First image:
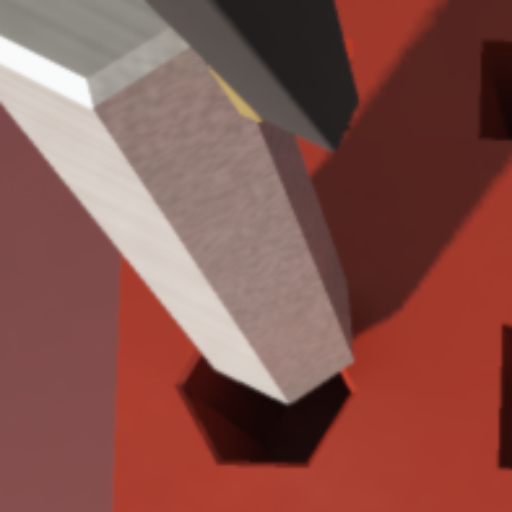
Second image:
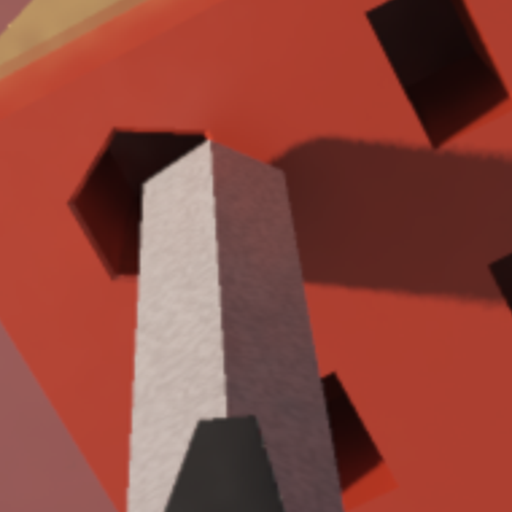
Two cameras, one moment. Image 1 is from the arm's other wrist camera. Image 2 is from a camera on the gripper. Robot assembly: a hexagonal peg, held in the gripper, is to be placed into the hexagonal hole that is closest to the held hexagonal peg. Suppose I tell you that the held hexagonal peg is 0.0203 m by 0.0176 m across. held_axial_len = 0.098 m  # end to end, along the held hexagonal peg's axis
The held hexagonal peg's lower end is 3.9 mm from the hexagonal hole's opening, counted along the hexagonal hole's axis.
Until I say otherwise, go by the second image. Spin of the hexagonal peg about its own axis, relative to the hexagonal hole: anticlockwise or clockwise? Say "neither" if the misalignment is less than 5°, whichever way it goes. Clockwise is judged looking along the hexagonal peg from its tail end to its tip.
clockwise

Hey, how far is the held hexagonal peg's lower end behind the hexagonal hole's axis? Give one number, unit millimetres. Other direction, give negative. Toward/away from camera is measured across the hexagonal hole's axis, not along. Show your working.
The second image: tip at (217, 211), hexagonal hole at (159, 206)
The first image: tip at (283, 328), hexagonal hole at (265, 388)
Let g be the gap along the axis, d the offset away from the second image's camera, and s the offset to the right in the second image
s ≈ 7.4 mm
In the second image it looks -0.9 mm out along the axis: 0.27 g + 0.96 d - 0.06 s = -0.9
In the first image it looks 3.3 mm out along the axis: 0.34 g - 0.94 d + 0.06 s = 3.3
Solving: g = 4.0 mm, d = -1.6 mm
So: -1.6

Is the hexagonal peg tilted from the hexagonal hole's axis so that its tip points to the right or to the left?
left

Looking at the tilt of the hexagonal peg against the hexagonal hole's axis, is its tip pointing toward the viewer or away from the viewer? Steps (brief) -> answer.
If it were straight, the hexagonal peg would be seen about 16° from end-on
It's seen about 22° from end-on
Its tail end leans 22 - 16 = 6° away from the viewer, so its tip points toward the viewer
So: toward

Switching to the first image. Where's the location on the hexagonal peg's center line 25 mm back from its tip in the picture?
(251, 271)

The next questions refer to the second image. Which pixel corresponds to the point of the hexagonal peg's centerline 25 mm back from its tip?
(222, 293)

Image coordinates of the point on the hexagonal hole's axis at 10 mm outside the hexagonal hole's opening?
(155, 228)

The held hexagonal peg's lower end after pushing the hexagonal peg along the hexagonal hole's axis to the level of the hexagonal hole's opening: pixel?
(217, 203)

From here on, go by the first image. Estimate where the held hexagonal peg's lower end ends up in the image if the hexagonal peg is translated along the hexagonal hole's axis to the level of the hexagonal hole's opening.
(290, 336)

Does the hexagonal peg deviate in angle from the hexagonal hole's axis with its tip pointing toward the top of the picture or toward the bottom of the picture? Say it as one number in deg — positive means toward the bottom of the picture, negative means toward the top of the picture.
-1

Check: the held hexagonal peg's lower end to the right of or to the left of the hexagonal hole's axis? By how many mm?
right, 3.3 mm
